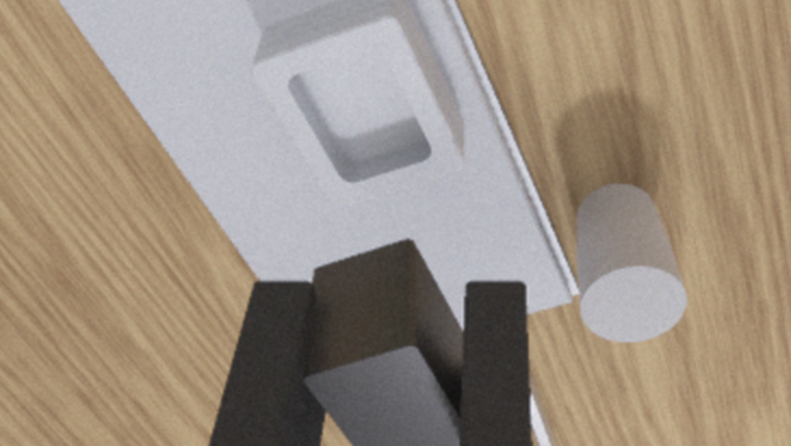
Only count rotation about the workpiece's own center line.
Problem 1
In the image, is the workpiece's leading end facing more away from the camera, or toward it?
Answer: Away
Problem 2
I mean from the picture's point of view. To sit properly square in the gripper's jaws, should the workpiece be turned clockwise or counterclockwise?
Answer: Clockwise
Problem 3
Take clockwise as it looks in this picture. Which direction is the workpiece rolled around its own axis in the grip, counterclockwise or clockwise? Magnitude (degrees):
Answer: 19 degrees counterclockwise
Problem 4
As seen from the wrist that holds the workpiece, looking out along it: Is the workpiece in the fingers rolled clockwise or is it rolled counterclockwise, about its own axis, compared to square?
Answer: Counterclockwise
